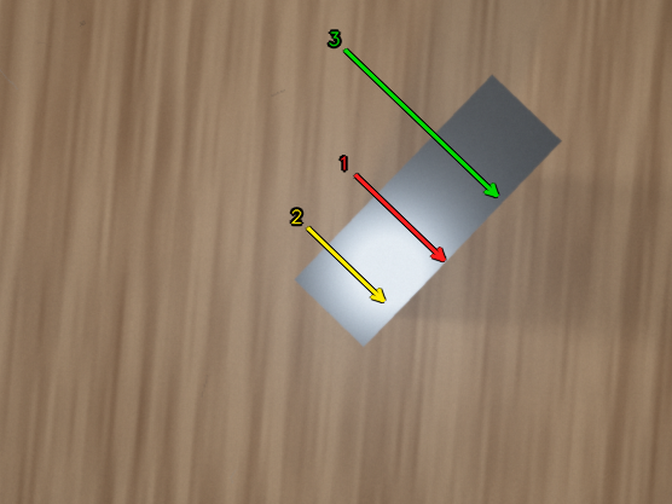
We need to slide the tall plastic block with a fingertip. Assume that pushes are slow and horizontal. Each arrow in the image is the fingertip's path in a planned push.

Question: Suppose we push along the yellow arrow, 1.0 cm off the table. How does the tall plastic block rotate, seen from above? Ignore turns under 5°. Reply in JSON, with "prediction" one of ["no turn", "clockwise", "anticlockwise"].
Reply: {"prediction": "anticlockwise"}
